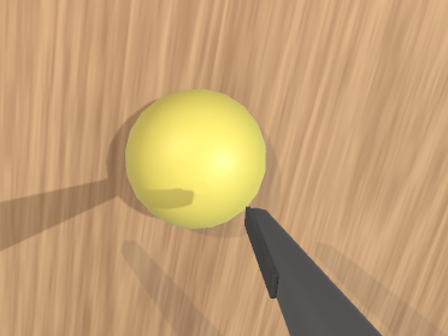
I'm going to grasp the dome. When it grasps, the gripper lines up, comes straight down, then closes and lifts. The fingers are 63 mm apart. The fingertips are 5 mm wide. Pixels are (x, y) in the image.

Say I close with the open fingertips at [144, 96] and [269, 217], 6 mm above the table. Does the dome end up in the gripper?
Yes
